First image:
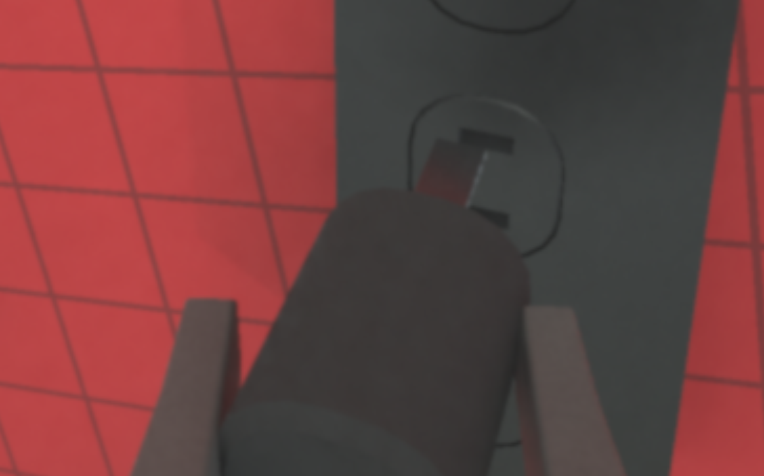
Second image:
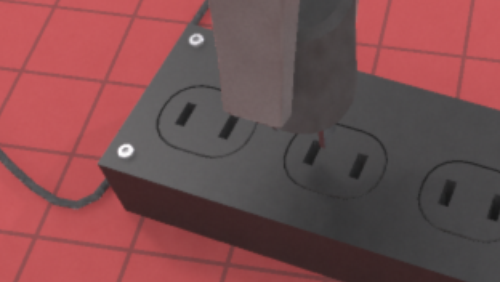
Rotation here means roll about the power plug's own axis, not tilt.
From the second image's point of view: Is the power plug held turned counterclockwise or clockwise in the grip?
Clockwise

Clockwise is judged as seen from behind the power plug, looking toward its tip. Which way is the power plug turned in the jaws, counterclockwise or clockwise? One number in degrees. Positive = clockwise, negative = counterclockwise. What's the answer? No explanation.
3

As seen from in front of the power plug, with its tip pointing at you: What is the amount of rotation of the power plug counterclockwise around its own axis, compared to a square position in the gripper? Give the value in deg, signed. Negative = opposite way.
3
